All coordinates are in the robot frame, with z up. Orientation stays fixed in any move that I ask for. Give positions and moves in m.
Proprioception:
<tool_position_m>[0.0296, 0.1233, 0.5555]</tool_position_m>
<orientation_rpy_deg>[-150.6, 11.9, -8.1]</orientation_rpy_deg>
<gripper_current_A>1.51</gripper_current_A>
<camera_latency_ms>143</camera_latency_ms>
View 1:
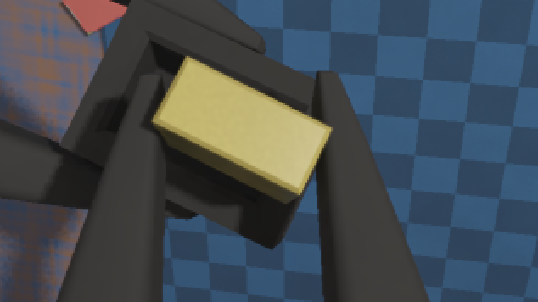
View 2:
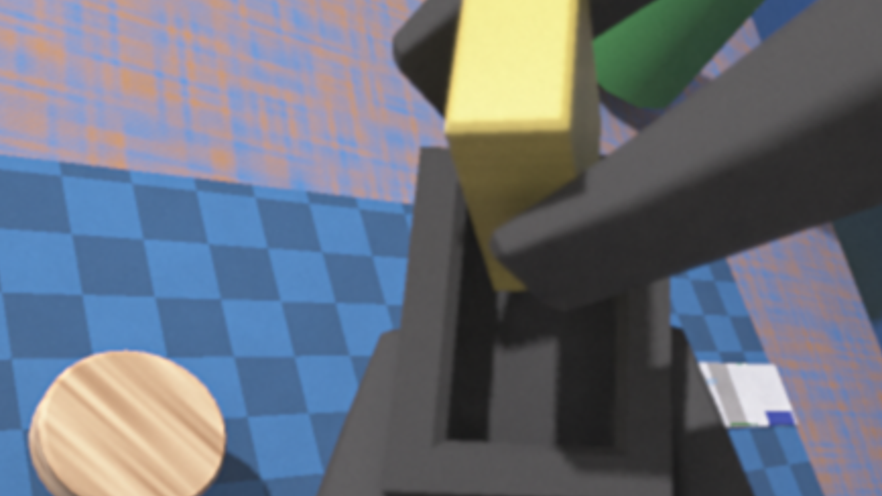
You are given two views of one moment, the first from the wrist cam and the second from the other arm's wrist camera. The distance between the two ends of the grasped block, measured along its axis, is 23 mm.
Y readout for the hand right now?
0.1233 m
